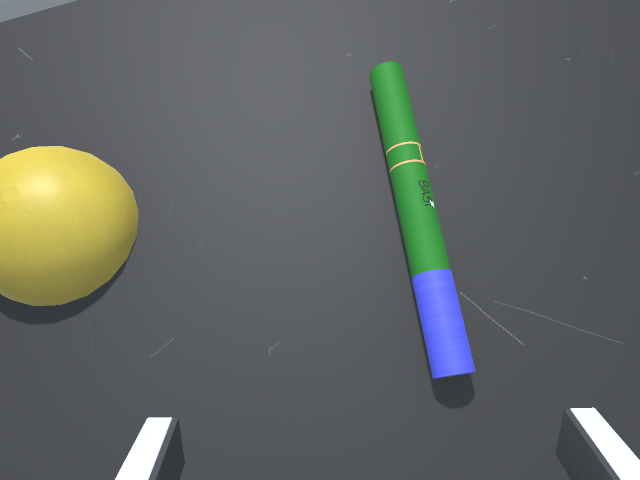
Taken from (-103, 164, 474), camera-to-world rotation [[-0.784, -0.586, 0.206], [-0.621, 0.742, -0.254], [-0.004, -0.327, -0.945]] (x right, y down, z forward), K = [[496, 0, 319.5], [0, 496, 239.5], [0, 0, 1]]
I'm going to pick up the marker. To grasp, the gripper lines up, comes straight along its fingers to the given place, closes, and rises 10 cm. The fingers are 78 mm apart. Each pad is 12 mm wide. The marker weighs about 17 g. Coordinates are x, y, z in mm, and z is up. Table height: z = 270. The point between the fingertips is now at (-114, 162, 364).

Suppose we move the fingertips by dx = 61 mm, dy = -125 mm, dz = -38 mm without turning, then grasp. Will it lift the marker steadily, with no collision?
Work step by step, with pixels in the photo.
Open fingertips: (324, 39) and (535, 35)
Their height above the table: 56 mm
Way in: clear.
Between the pads: nothing. They close 56 mm to the side of it.
Answer: No.

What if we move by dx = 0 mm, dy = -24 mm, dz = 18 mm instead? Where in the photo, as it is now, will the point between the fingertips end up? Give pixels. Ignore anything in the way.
(458, 329)
